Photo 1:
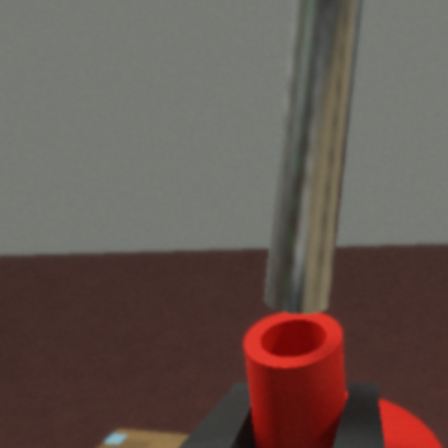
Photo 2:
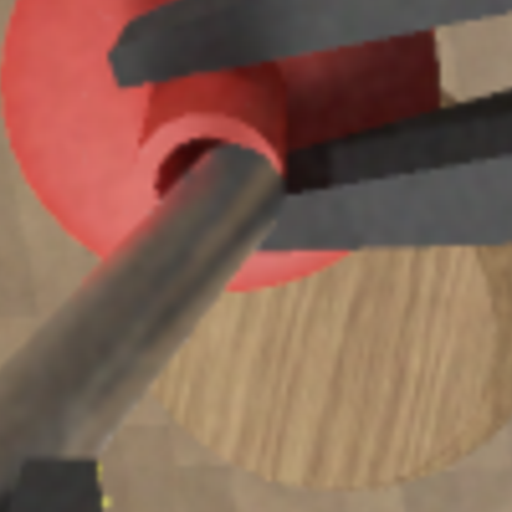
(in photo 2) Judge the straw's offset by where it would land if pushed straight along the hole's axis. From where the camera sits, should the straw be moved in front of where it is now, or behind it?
behind
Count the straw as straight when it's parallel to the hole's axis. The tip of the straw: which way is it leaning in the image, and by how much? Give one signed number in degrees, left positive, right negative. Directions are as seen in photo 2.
-12.1°
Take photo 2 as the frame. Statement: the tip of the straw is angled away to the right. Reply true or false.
true
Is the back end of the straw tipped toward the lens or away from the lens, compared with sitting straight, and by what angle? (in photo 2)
Toward the lens, 3.4°
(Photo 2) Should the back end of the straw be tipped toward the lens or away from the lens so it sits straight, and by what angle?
Away from the lens, 3.4°
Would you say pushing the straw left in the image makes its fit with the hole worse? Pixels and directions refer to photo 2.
No
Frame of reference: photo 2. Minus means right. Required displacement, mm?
3.5 mm
